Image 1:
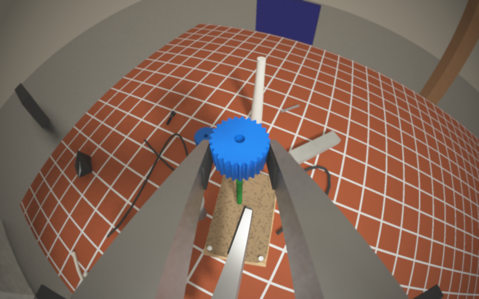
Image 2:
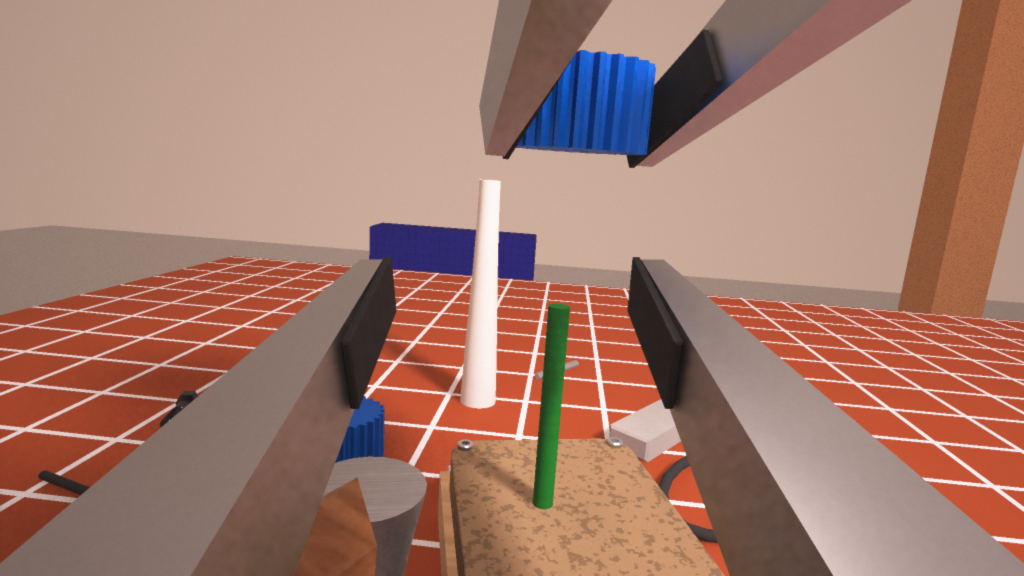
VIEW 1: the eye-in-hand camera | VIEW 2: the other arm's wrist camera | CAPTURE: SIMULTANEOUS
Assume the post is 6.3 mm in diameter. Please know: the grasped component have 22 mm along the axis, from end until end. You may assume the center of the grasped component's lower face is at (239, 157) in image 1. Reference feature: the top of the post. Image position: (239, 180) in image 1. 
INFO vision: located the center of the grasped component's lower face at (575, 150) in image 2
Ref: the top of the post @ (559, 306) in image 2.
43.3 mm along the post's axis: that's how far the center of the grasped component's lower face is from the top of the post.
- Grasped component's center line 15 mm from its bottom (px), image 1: (239, 145)
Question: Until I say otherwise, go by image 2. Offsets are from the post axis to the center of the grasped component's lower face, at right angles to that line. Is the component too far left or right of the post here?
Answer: right
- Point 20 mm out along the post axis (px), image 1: (239, 170)
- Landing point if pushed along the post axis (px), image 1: (239, 182)
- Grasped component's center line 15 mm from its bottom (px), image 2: (580, 91)
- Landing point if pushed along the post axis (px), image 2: (562, 307)
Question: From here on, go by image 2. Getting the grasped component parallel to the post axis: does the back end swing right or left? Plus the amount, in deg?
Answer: 0 degrees
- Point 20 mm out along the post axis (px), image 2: (565, 236)
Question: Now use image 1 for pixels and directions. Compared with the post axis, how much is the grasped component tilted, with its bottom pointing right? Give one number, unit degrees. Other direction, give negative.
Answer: 0
